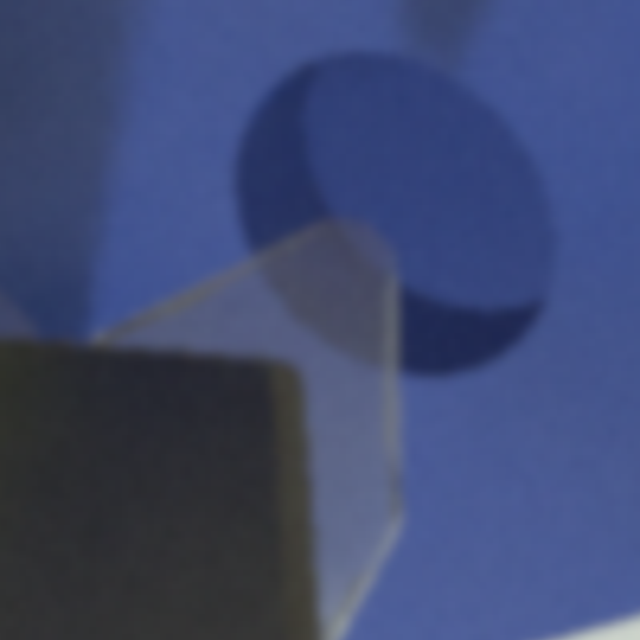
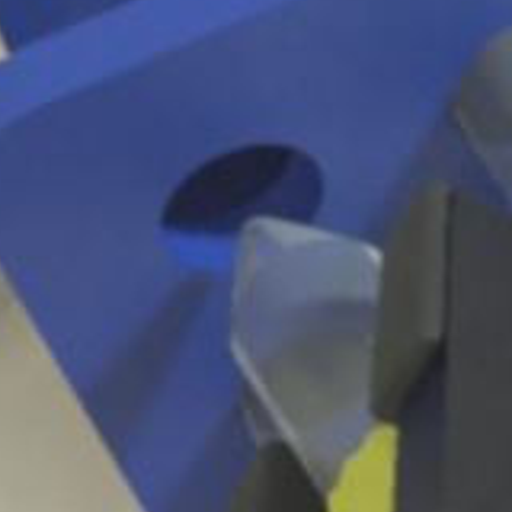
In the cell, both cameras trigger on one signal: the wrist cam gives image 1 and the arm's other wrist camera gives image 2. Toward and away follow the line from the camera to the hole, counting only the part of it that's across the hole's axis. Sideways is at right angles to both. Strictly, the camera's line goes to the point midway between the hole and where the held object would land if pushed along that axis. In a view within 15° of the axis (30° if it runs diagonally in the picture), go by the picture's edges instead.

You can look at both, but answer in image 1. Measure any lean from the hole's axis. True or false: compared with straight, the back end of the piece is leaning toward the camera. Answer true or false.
false

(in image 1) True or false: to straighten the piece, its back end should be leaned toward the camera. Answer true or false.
true

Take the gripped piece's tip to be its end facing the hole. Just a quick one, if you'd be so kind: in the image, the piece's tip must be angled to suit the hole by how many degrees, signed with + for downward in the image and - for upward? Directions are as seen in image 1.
+11°

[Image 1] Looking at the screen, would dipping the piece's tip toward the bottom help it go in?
Yes

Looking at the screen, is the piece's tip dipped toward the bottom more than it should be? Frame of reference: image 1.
No
